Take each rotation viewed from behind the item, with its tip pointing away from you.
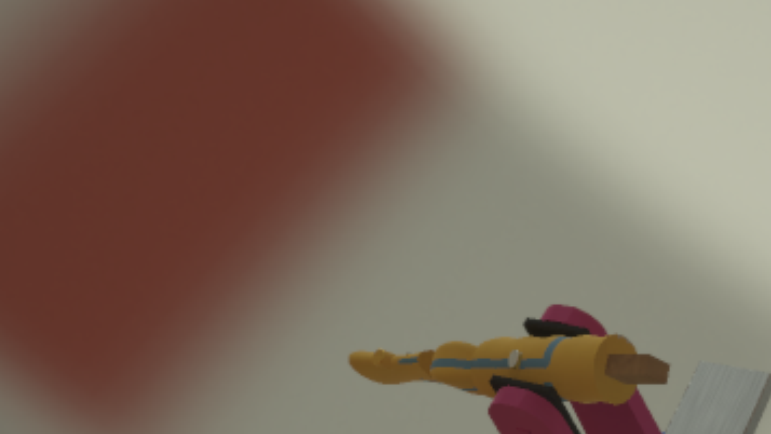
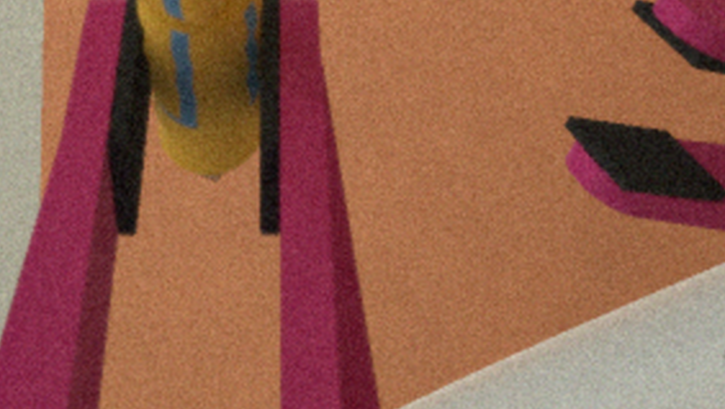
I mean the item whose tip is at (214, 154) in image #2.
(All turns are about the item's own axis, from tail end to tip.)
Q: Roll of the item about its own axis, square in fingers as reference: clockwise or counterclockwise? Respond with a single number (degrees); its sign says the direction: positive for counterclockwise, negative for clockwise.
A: -22
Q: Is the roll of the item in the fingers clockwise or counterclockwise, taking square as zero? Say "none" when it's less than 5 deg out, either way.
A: Clockwise
